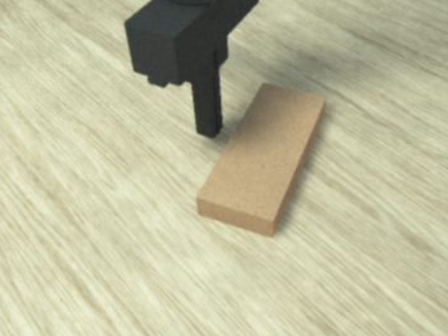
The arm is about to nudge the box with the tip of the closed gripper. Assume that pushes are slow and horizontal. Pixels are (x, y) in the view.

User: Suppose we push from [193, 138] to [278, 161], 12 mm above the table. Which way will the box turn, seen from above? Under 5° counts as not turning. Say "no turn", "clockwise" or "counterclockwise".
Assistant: counterclockwise
